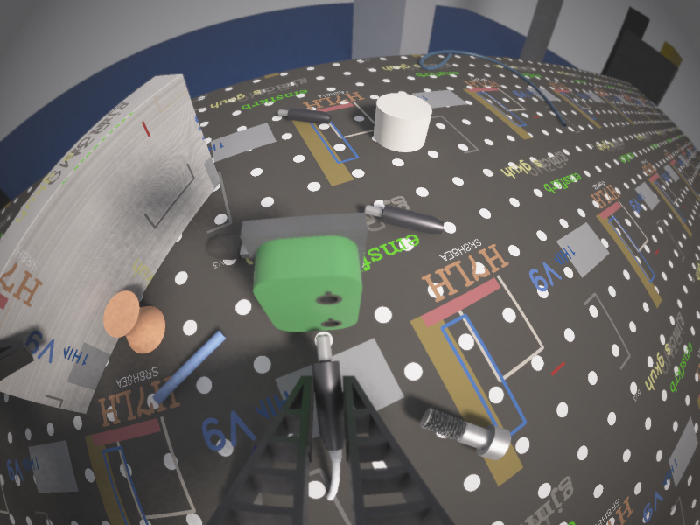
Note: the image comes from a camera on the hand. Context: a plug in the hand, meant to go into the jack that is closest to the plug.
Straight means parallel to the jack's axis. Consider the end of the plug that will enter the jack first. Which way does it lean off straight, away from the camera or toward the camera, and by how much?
Toward the camera, 13°
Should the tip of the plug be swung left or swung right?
It should be swung right.
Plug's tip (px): [322, 334]
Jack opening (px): [331, 323]
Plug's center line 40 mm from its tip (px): [332, 432]
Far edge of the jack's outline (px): [331, 326]
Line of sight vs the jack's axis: 71°
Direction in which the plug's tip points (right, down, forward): [-0.10, -0.95, 0.30]
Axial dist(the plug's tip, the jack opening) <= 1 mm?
No
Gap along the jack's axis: 0.4 cm
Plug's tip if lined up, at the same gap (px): [332, 334]
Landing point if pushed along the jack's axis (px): [322, 324]
